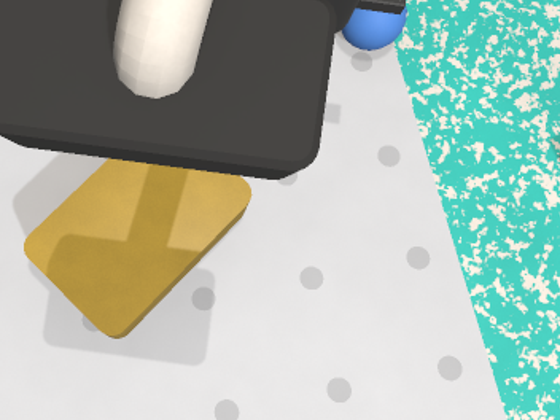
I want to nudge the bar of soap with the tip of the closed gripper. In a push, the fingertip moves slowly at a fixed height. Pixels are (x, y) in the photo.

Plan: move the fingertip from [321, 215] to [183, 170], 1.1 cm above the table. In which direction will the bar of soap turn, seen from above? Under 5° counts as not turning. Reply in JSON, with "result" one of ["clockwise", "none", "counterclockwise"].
{"result": "counterclockwise"}
